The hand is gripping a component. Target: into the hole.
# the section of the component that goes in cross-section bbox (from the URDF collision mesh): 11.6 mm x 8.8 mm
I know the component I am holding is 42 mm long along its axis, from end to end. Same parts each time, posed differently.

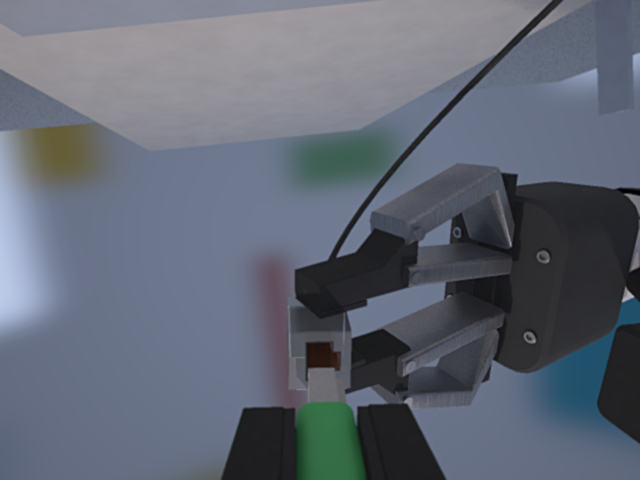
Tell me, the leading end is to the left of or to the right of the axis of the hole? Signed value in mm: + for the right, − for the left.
-0.1
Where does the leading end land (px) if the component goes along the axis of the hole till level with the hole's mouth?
(318, 361)

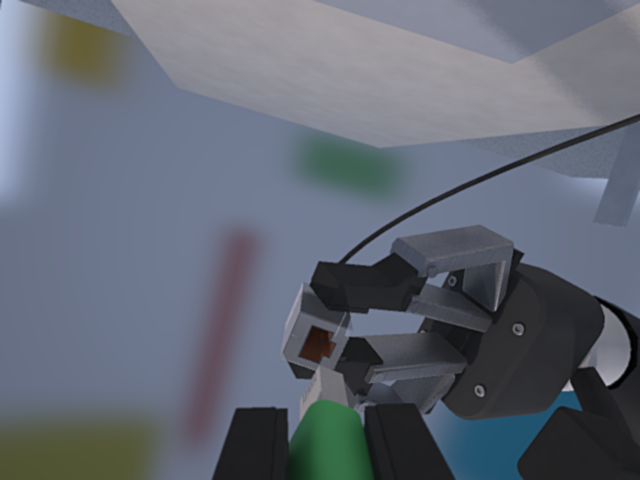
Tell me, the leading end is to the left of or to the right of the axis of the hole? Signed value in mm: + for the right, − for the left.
1.6
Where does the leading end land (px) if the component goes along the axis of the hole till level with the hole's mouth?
(320, 332)

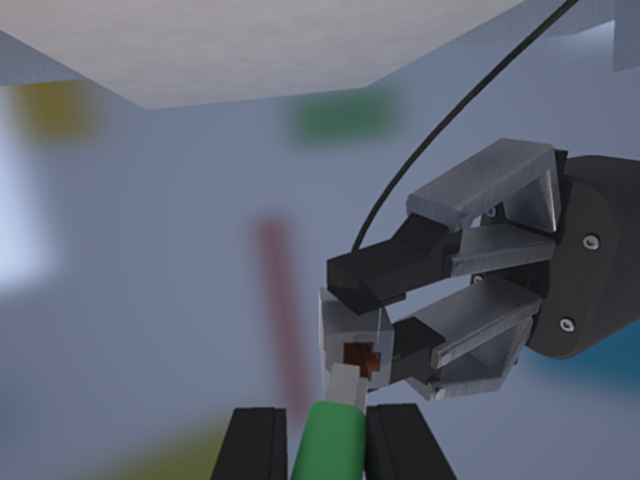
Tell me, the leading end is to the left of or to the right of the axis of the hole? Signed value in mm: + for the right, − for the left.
-4.0
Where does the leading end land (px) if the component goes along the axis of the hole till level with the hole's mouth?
(343, 369)

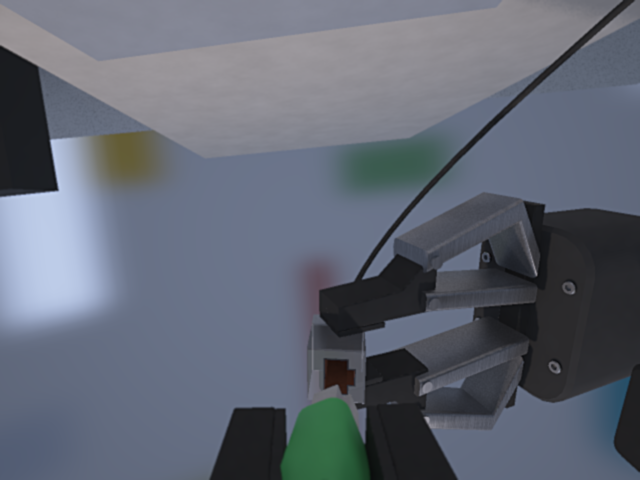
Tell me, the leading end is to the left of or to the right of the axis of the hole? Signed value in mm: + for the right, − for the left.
0.1
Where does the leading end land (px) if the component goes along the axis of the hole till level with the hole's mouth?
(337, 363)

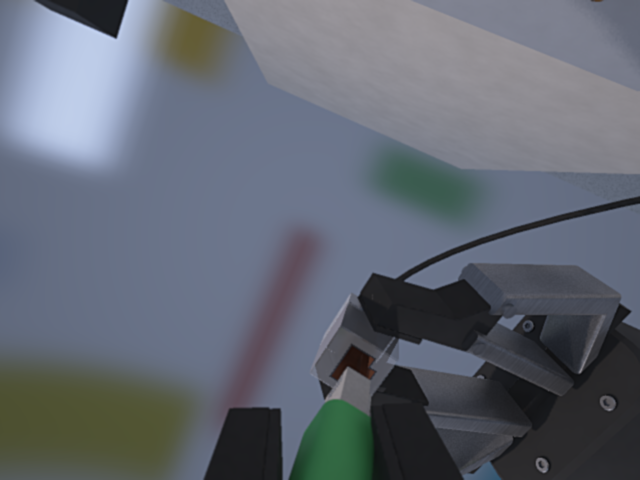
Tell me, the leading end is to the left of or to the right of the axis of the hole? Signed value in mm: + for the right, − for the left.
0.1
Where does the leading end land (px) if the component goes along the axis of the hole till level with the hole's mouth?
(352, 367)

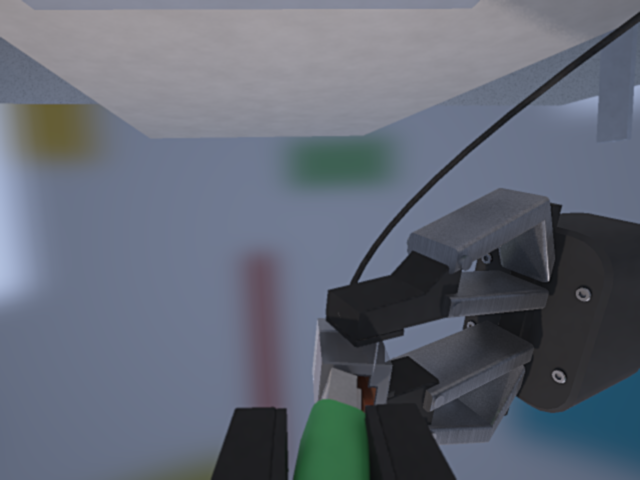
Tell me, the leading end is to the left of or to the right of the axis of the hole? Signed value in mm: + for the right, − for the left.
-3.8
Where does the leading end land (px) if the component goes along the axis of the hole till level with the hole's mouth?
(337, 388)

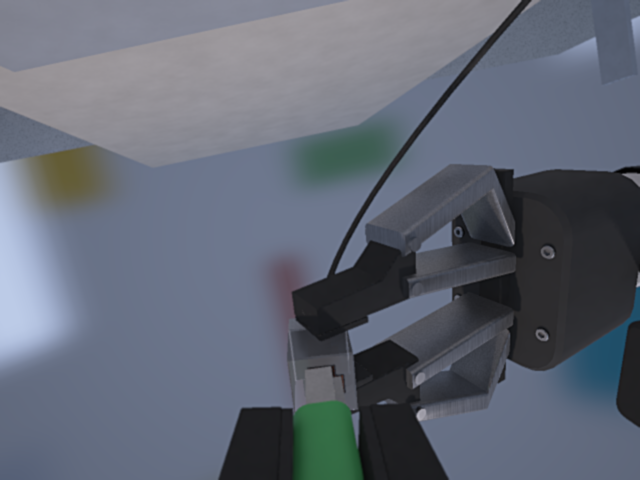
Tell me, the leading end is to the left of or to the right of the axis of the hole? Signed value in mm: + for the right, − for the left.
-0.7
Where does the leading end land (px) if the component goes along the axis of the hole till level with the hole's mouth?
(319, 369)

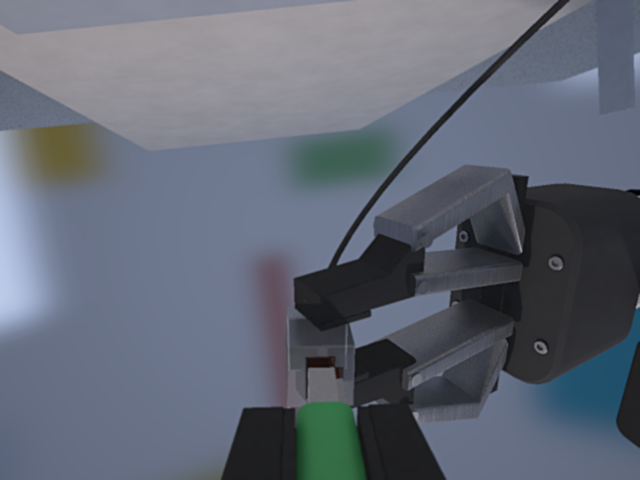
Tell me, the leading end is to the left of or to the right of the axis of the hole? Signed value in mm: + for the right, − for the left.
0.0
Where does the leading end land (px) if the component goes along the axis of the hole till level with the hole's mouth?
(320, 377)
